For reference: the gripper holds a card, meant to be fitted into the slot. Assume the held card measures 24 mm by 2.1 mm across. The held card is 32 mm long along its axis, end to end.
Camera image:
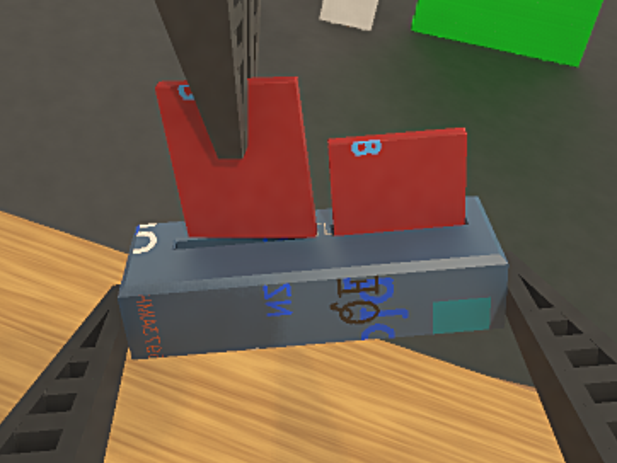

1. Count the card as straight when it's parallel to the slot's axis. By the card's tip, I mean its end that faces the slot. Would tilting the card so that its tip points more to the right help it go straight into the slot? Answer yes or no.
no
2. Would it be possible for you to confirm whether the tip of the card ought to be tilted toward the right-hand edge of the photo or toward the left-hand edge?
It ought to be tilted toward the left-hand edge.
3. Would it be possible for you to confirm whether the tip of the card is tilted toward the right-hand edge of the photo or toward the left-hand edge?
It is tilted toward the right-hand edge.
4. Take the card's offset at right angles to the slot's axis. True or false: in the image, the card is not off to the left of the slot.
True
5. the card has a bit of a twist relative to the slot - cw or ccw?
cw
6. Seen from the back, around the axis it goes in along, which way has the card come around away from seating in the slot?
Clockwise
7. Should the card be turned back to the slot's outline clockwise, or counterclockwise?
counterclockwise
